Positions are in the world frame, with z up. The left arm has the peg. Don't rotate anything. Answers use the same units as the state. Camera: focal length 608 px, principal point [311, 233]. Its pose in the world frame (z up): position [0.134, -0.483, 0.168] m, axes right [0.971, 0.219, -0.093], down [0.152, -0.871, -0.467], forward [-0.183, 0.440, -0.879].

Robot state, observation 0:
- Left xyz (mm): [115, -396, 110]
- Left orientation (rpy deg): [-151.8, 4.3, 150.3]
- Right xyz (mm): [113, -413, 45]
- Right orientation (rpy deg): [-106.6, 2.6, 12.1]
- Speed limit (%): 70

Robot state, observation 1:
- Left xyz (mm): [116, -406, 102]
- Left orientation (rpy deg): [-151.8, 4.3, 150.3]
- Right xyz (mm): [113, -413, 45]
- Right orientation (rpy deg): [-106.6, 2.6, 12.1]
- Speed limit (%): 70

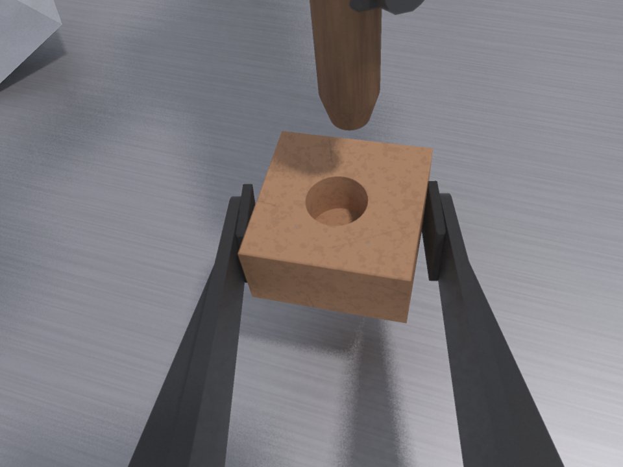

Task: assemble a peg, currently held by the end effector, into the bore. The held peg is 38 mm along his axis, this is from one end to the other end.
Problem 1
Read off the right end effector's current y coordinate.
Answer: -413
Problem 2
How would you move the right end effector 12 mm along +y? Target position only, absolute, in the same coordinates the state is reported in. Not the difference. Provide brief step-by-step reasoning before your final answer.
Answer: Now at [113, -413, 45]
Move by [0, 12, 0]
x: 113 + 0 = 113
y: -413 + 12 = -401
z: 45 + 0 = 45
Answer: [113, -401, 45]
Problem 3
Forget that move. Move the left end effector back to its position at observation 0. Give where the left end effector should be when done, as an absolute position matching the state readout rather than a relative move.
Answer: [115, -396, 110]
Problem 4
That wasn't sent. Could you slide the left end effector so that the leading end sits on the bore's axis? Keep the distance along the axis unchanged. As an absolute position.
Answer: [114, -413, 103]
